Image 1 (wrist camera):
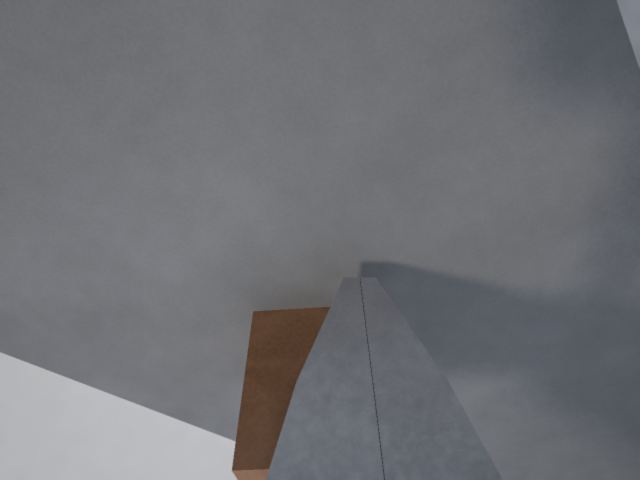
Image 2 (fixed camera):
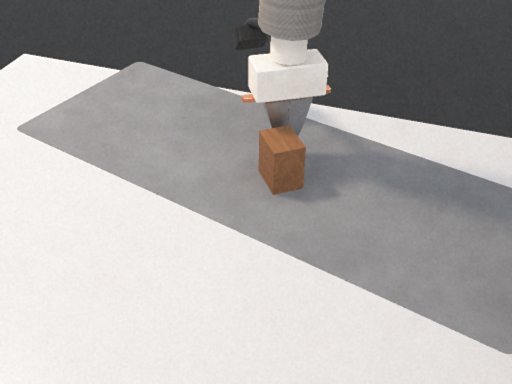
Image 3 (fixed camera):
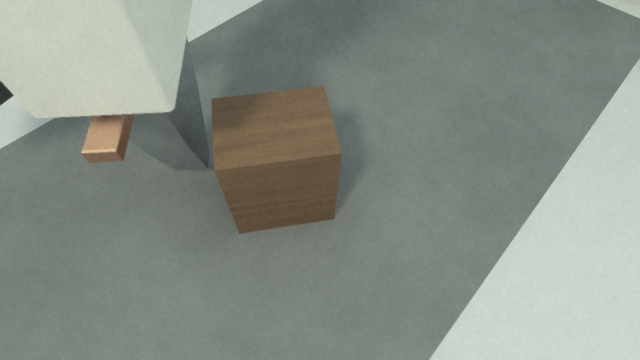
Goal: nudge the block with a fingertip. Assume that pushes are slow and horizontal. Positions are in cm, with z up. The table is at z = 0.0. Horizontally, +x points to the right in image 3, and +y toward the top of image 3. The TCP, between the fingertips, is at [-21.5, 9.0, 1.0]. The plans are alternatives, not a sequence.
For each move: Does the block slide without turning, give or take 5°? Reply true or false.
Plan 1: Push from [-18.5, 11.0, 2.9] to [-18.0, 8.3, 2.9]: false
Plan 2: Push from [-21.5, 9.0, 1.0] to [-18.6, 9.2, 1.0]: false
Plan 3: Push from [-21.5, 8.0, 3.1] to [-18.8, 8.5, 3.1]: false
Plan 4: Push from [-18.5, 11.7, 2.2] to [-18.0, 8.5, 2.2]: false
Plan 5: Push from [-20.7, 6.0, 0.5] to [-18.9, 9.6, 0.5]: false
